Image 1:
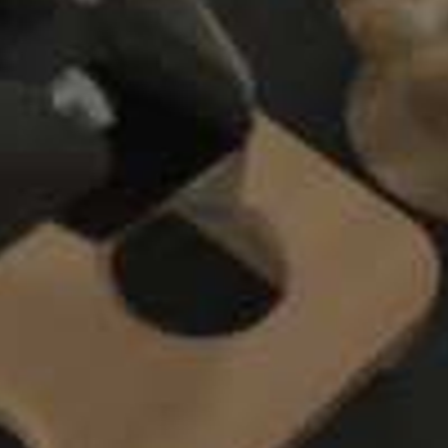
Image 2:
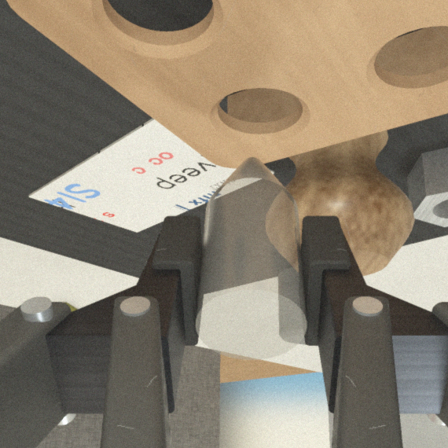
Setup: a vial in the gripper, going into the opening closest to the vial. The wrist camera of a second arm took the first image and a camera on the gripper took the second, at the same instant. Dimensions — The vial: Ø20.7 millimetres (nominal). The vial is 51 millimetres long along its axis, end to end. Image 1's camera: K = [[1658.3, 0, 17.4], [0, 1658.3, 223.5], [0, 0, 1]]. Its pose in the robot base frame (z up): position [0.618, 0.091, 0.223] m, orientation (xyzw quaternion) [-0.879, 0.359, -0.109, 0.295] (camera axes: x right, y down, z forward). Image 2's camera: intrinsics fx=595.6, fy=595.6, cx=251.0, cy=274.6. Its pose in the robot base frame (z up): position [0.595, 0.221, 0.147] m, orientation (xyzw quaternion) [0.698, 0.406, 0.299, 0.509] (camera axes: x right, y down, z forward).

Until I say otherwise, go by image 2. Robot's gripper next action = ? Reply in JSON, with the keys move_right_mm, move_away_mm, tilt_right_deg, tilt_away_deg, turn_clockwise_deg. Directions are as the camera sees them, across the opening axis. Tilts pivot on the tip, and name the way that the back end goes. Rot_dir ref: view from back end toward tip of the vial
{"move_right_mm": 2.0, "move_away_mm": -0.7, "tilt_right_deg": 0, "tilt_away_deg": 26, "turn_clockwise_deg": 0}
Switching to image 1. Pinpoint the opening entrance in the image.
[200, 253]
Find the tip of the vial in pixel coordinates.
[220, 197]
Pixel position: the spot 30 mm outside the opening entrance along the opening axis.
[220, 82]
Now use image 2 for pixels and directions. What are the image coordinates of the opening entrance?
[260, 118]
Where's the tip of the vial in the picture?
[252, 166]
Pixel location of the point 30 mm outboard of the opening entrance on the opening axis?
[261, 229]
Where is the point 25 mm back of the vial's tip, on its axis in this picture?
[251, 234]
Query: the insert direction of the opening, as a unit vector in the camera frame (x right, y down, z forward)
[-0.01, -0.95, 0.30]
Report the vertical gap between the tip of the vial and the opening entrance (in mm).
13.0 mm
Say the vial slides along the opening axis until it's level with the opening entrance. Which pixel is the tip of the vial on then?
[252, 119]
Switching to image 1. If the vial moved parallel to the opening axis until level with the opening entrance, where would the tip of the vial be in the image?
[212, 265]
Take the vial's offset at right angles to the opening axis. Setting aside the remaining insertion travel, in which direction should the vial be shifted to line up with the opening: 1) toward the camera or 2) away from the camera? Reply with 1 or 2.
2
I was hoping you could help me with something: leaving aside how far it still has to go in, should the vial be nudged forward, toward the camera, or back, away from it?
back
